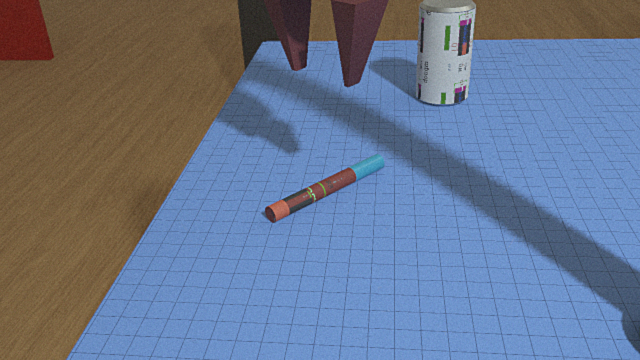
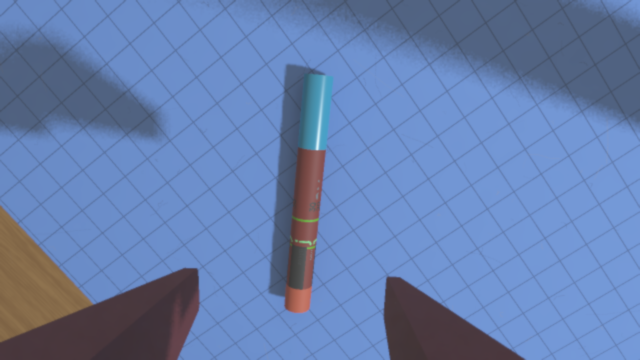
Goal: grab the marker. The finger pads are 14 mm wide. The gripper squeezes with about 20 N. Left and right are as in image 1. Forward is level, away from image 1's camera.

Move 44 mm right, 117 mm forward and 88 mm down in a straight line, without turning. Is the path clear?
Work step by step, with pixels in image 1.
Path of the gripper's tip: (324, 76) to (366, 114)
Height above the table: 119 mm to 30 mm
Nothing is in the way.
Answer: Yes
